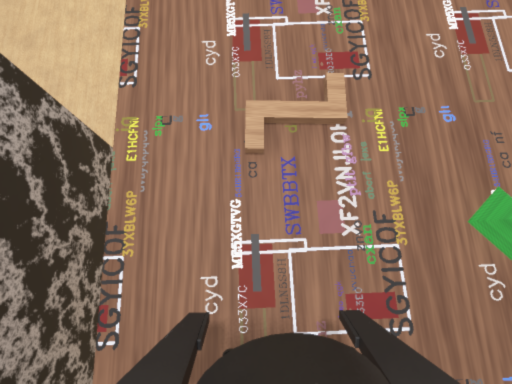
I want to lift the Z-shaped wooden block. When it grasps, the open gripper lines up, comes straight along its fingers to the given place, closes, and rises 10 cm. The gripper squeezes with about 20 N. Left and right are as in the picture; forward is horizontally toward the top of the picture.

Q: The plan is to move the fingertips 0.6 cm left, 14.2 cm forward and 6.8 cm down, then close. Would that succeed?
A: Yes
